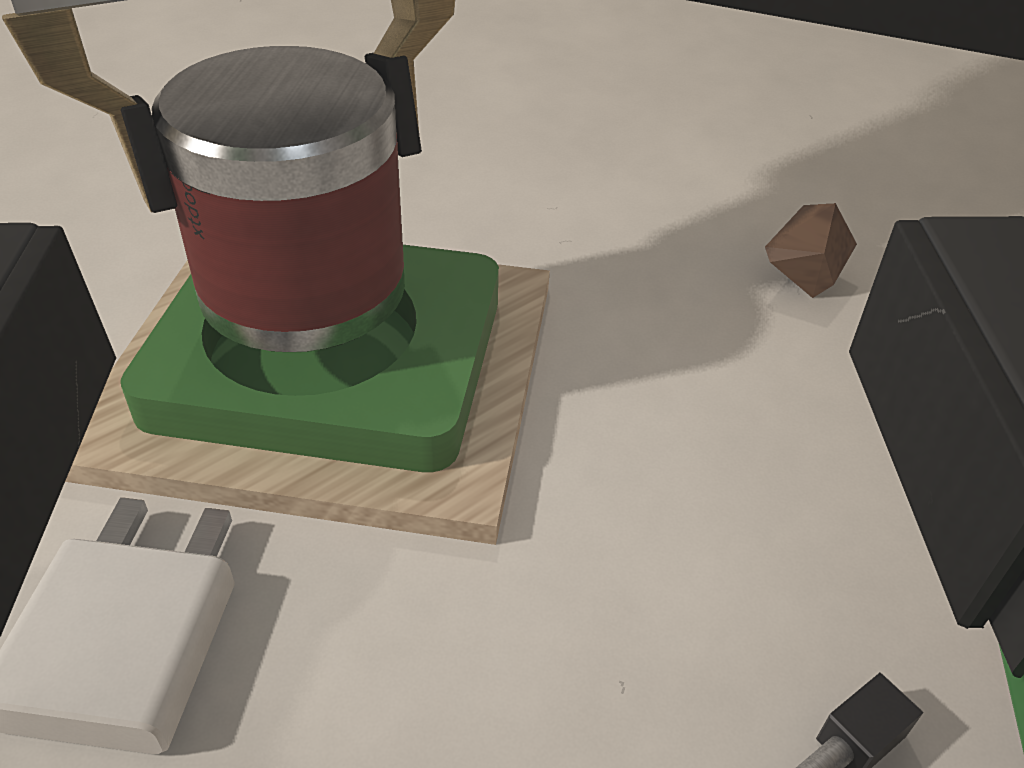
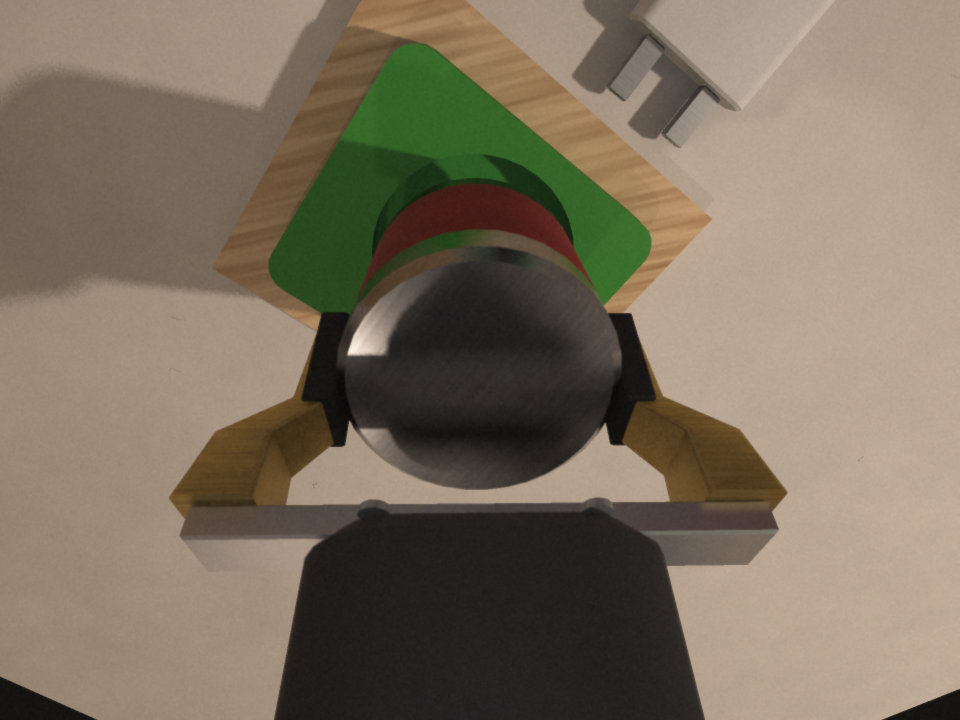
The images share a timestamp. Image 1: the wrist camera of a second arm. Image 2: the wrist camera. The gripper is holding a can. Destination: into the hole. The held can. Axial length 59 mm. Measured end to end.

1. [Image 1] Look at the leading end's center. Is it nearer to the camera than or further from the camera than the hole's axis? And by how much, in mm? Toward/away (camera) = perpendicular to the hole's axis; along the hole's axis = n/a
2 mm further

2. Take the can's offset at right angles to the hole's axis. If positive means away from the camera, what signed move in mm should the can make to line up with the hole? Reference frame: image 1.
-2 mm

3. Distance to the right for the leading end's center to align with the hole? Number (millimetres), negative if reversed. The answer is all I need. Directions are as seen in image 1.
1

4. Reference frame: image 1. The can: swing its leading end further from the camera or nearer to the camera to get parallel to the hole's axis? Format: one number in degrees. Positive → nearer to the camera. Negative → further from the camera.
0

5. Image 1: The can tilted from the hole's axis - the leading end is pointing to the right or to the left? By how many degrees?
0°

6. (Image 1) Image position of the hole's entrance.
(310, 321)

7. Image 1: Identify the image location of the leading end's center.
(304, 290)

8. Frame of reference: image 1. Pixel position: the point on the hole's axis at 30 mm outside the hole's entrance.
(297, 234)

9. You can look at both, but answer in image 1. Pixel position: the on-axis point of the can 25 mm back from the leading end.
(292, 214)

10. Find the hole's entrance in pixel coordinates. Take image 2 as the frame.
(473, 259)

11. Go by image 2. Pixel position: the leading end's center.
(474, 277)

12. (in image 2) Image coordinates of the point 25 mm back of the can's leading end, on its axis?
(476, 314)

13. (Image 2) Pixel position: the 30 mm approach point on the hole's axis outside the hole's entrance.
(476, 299)

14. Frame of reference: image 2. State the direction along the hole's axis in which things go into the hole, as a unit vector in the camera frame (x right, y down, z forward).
[-0.03, -0.49, 0.87]

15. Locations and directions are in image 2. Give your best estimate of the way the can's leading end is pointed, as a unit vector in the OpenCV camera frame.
[-0.03, -0.49, 0.87]

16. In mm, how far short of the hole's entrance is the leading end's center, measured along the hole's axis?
10 mm

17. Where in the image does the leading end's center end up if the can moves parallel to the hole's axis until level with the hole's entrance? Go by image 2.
(473, 265)

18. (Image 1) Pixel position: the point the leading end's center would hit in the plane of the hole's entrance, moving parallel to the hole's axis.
(308, 318)
